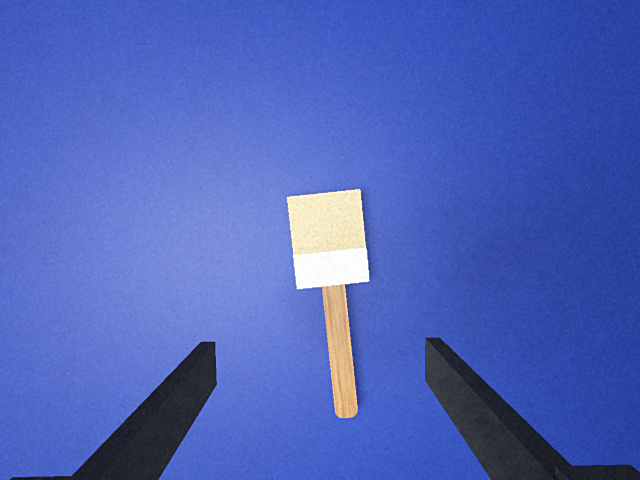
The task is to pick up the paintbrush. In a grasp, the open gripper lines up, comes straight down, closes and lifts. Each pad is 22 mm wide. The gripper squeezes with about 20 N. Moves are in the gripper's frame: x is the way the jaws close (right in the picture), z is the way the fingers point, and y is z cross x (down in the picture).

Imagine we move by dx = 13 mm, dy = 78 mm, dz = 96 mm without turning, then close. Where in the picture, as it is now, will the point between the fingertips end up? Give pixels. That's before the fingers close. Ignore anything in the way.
[337, 401]

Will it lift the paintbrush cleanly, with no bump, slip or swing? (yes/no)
yes

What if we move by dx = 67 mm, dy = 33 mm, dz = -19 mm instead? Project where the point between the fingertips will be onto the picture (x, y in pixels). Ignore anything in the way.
[472, 447]

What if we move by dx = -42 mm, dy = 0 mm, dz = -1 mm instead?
[235, 362]
